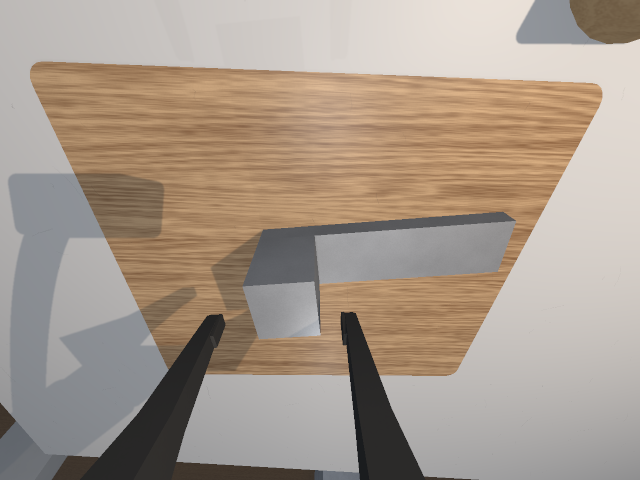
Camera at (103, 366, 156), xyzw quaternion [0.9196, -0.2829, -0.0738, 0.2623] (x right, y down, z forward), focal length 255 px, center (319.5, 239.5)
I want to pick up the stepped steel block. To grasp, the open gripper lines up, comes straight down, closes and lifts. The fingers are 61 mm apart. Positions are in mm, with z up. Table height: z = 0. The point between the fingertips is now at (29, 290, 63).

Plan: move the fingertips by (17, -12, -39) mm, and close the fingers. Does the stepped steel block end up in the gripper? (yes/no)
no

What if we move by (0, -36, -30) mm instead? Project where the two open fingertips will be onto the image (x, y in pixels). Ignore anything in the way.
(275, 314) and (364, 313)

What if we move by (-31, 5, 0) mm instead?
(176, 336) and (287, 334)

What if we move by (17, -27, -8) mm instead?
(283, 323) and (388, 321)

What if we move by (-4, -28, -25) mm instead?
(262, 315) and (354, 313)
